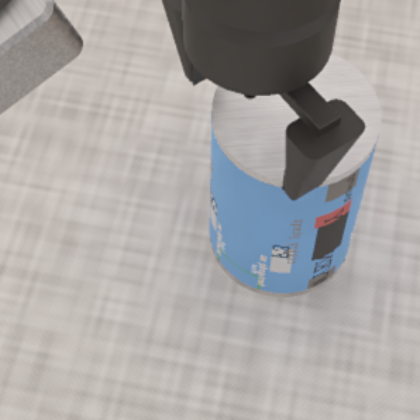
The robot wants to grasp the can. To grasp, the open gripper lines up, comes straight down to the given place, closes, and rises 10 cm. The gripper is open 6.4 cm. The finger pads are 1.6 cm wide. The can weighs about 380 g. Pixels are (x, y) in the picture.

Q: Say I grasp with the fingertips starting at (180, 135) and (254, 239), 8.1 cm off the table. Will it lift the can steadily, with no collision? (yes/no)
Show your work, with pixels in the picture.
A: Way in: clear.
The fingers overlap it by 2.9 cm from their tips.
They meet a corner or a slope.
That's too steep for friction to hold.
Answer: no
